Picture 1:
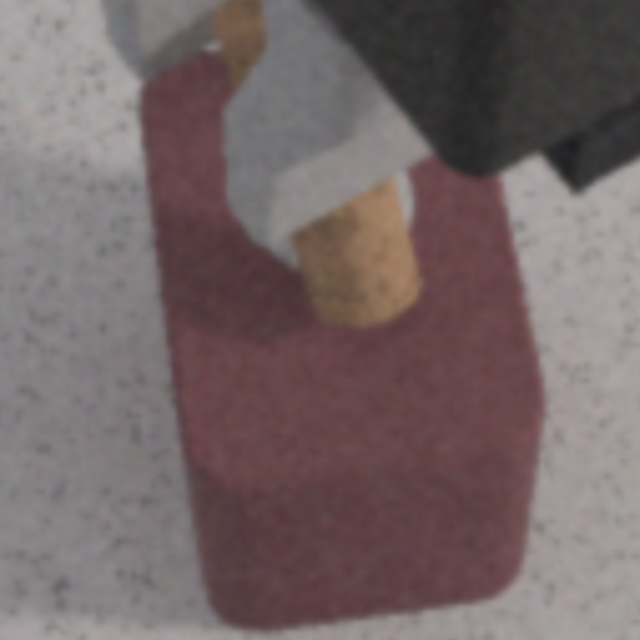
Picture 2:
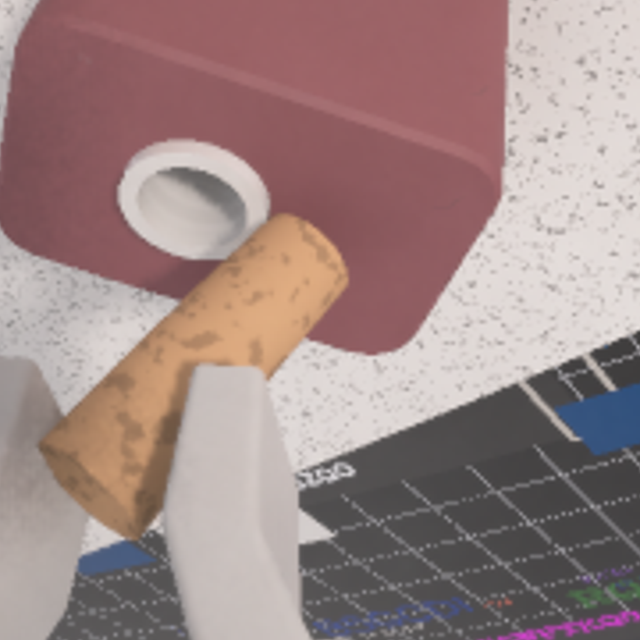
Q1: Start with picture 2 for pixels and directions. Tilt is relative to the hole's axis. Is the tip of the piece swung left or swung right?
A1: It's swung right.

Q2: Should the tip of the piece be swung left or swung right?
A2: It should be swung left.

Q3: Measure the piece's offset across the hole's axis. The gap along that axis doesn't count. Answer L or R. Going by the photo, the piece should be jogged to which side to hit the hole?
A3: L
